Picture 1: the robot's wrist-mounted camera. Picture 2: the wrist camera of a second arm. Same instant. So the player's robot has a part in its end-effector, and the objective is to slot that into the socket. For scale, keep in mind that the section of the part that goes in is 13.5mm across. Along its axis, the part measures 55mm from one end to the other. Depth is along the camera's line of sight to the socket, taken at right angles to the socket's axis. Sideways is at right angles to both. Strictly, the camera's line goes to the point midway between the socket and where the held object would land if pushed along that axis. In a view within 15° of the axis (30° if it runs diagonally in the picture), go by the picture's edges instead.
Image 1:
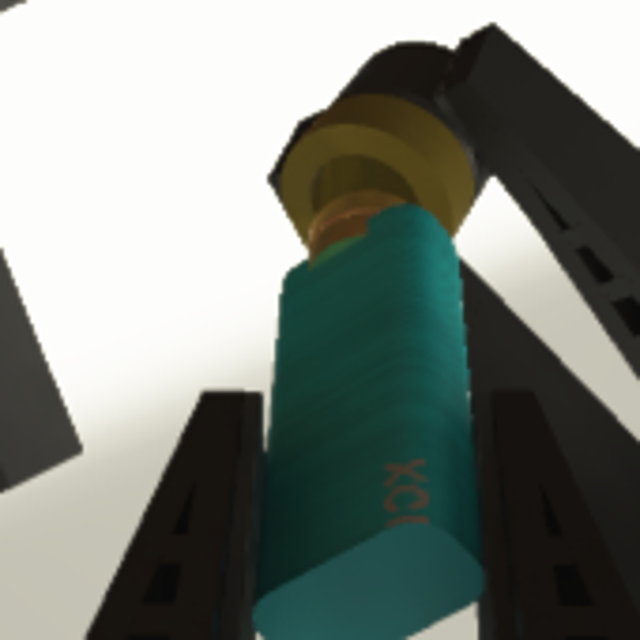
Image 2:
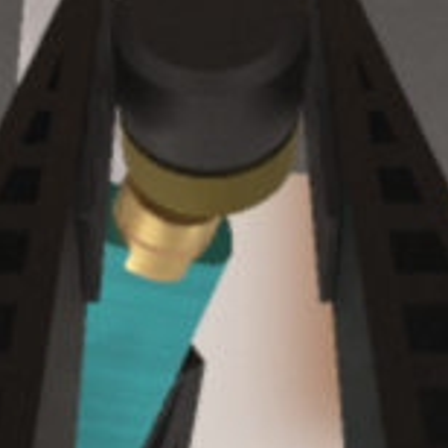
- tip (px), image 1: (368, 239)
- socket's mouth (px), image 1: (365, 206)
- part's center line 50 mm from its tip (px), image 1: (367, 558)
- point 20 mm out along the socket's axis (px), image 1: (297, 302)
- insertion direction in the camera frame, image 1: [0.37, -0.53, 0.76]
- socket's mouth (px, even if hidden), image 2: (209, 140)
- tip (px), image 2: (176, 187)
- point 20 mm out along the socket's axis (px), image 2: (209, 231)
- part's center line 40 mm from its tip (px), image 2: (92, 385)
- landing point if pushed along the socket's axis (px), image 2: (174, 145)
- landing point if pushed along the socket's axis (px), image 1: (396, 199)
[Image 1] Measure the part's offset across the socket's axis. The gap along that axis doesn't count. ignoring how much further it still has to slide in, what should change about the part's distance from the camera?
make it farther
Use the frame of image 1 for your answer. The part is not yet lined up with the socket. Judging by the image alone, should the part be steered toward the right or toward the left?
Toward the left
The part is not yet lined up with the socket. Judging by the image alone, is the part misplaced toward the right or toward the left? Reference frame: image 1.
Toward the right
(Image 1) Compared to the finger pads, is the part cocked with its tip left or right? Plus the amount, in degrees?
0.0°
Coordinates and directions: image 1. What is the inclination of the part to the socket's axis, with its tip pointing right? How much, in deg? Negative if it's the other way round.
-17.8
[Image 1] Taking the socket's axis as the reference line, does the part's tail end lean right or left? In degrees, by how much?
right, 17.8°
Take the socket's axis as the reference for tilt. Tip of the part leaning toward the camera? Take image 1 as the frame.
No
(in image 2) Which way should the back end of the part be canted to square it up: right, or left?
It should be canted right.
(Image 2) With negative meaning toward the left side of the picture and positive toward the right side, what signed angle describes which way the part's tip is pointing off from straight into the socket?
+18.4°
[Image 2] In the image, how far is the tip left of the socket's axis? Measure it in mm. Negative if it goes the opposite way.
4.3
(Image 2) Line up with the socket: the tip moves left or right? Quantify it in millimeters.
right, 4.3 mm
